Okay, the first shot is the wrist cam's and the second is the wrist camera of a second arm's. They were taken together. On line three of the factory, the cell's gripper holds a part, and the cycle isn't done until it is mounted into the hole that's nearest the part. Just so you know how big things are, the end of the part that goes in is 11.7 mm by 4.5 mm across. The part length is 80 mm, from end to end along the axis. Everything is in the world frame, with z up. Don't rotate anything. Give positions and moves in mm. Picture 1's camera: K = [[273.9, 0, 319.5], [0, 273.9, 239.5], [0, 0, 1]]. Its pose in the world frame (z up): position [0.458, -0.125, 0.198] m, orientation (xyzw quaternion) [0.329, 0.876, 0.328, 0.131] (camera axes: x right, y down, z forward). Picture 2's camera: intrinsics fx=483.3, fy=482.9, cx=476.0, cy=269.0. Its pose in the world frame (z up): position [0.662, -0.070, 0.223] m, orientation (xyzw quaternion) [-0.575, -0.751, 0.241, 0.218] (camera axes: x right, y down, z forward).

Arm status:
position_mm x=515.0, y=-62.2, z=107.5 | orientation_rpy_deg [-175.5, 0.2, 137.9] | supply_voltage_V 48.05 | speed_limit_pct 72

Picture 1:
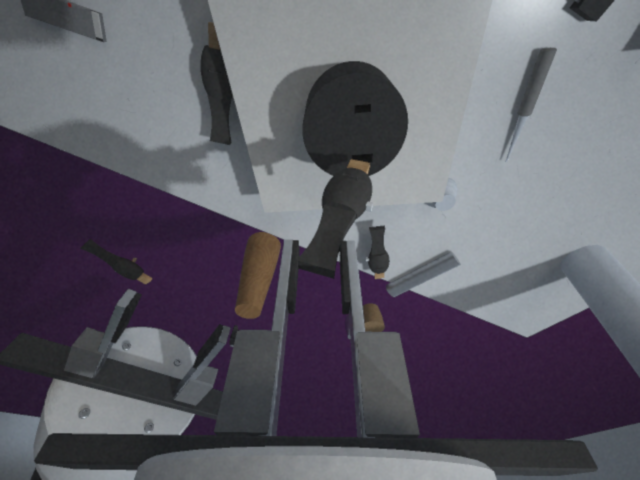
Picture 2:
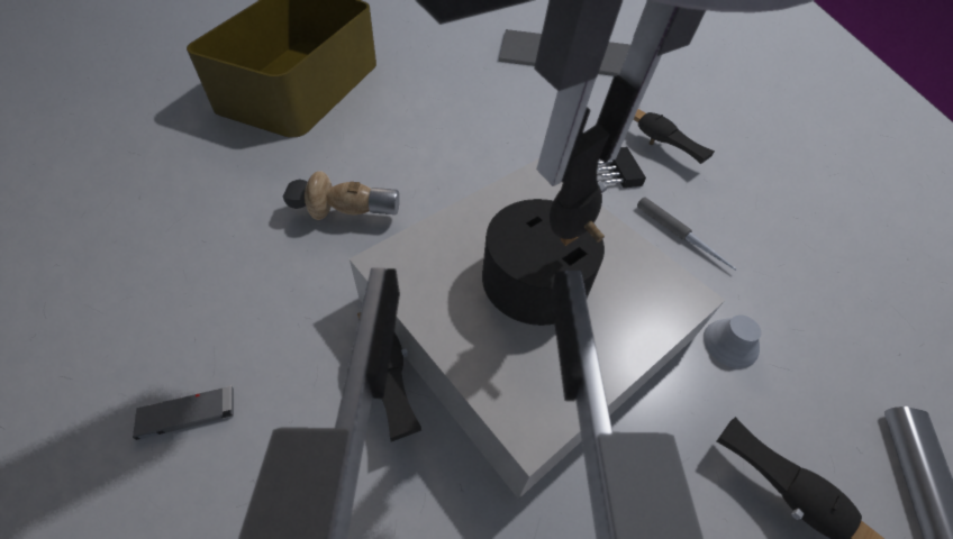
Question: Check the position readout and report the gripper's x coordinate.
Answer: 515.0 mm
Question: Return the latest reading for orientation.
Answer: [-175.5, 0.2, 137.9]
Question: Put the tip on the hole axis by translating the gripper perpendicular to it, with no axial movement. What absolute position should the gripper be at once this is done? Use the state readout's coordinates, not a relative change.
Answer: x=514.9, y=-57.9, z=107.5
